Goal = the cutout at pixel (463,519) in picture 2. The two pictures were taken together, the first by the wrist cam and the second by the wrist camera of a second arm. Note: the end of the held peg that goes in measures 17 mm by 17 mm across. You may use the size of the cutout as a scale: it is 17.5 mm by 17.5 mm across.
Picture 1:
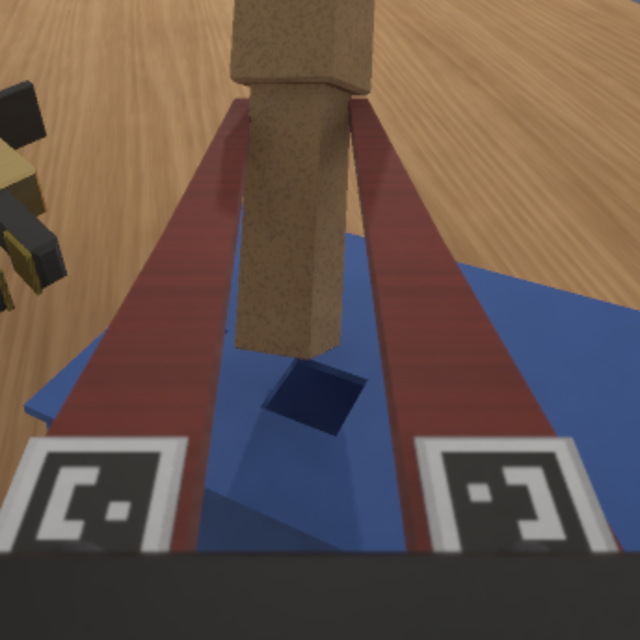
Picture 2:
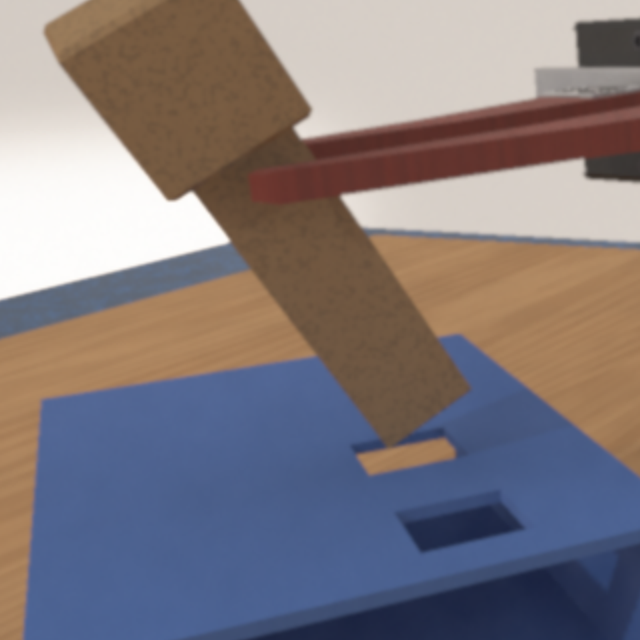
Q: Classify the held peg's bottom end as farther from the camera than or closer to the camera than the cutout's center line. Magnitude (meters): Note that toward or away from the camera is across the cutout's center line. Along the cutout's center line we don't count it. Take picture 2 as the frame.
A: 0.0296 m farther

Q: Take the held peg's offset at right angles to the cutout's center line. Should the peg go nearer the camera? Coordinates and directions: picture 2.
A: Yes

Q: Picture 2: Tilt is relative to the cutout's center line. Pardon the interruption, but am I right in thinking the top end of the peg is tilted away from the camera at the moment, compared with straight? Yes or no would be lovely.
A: No

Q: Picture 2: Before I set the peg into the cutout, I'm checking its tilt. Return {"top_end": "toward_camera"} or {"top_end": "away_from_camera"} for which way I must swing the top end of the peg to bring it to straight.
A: {"top_end": "away_from_camera"}

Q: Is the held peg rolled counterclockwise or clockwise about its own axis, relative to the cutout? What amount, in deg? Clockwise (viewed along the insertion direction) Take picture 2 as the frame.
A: 2° counterclockwise

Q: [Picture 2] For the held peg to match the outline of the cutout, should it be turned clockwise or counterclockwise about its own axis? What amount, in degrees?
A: 2° clockwise

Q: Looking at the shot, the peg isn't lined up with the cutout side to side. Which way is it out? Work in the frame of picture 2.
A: Left

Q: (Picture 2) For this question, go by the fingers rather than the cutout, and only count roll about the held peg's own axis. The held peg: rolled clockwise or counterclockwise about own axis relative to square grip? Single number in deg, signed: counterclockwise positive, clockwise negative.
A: -24
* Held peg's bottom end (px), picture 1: x=288, y=347
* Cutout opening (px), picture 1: x=177, y=342
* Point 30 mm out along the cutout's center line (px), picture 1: x=168, y=233
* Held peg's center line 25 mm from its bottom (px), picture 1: x=295, y=228
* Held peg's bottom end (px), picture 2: x=415, y=400
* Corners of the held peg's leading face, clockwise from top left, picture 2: x=363, y=409, x=438, y=355, x=470, y=390, x=391, y=448
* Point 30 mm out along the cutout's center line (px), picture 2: x=444, y=332
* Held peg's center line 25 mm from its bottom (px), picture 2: x=338, y=292
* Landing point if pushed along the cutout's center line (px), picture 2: x=422, y=458
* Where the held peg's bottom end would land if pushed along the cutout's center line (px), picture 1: x=288, y=387
